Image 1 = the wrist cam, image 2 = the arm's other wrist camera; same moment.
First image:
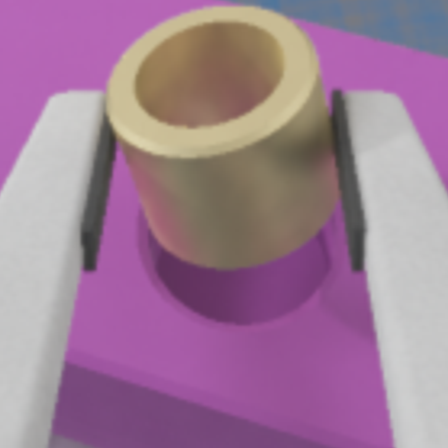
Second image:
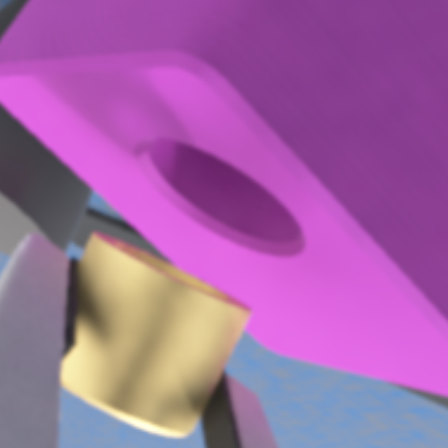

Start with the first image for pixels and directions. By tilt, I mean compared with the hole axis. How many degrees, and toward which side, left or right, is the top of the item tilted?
12 degrees, left

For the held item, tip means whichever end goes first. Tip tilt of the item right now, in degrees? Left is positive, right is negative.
-12°

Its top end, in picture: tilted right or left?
left

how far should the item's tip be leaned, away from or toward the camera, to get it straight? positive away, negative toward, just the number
+17°

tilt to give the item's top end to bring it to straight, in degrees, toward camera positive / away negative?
+17°
